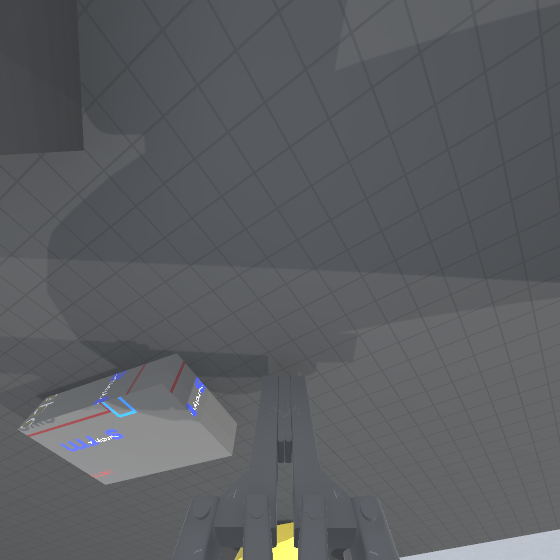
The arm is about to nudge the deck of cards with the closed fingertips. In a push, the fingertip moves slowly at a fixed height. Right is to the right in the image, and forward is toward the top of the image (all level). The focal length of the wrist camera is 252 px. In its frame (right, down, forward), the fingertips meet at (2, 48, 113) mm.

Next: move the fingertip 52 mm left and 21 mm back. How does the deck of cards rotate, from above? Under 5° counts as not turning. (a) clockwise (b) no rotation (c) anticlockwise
b

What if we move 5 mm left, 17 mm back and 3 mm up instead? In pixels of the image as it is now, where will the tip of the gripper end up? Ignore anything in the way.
(273, 416)

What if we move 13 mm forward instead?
(284, 367)
